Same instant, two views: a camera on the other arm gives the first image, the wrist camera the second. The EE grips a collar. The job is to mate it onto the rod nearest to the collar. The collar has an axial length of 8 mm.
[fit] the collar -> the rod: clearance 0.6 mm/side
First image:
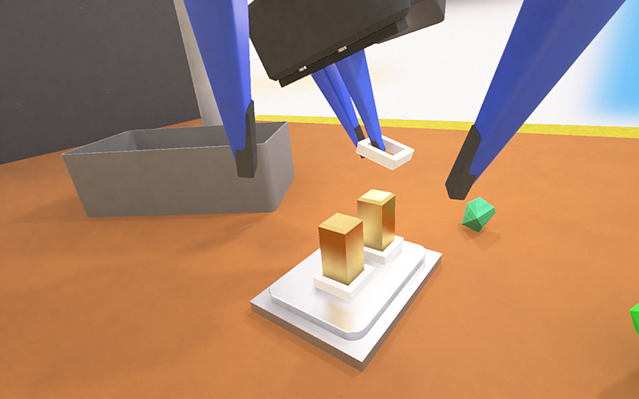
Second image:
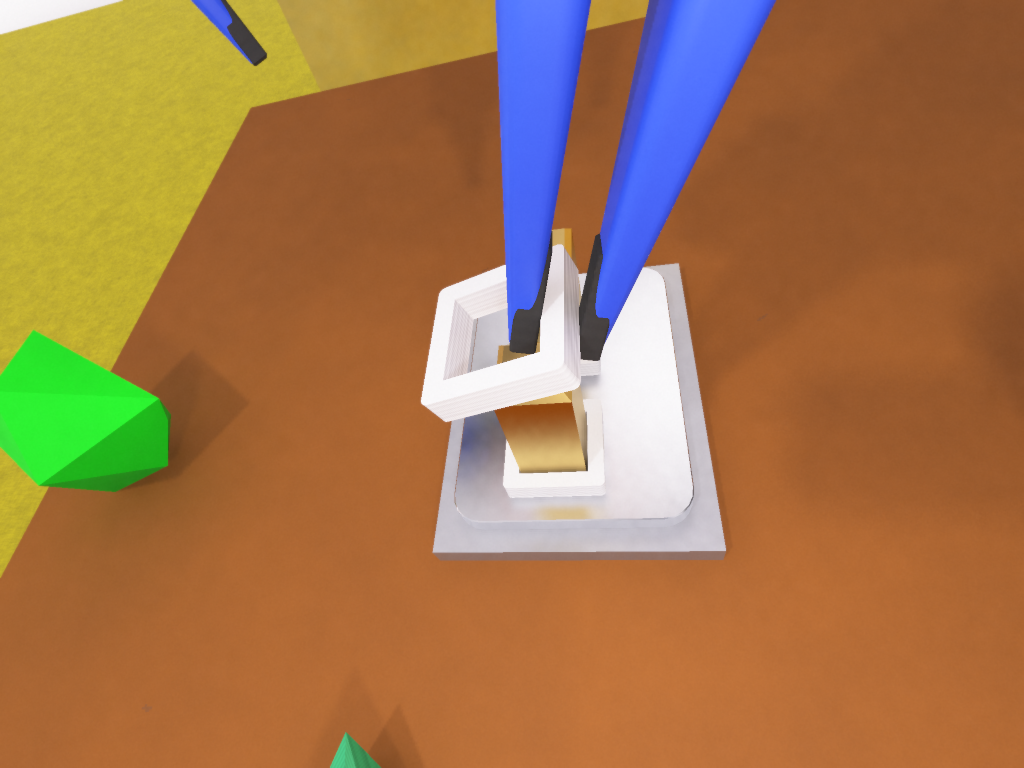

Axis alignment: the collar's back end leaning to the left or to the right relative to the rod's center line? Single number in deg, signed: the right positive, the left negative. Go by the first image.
16
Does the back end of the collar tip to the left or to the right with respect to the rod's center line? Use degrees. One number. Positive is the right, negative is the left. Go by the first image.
16
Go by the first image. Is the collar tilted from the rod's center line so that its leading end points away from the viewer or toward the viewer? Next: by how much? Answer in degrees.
Away, 7 degrees
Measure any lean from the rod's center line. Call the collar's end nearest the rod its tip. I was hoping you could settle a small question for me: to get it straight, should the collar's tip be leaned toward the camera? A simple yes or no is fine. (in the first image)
Yes
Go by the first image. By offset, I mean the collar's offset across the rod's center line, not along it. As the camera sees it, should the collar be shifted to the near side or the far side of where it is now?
the near side
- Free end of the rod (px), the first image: (376, 195)
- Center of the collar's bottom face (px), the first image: (383, 155)
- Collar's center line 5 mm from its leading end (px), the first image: (385, 149)
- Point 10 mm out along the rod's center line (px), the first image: (376, 182)
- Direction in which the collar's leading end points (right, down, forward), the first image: [-0.19, 0.81, 0.55]
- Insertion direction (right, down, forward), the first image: [0.08, 0.91, 0.41]
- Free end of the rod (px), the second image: (532, 367)
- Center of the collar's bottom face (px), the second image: (511, 343)
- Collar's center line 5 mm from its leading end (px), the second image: (499, 330)
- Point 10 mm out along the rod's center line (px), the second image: (524, 343)
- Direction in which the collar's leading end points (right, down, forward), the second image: [0.50, 0.50, 0.71]
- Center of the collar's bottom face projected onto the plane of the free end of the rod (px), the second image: (533, 409)
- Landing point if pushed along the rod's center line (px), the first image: (383, 188)
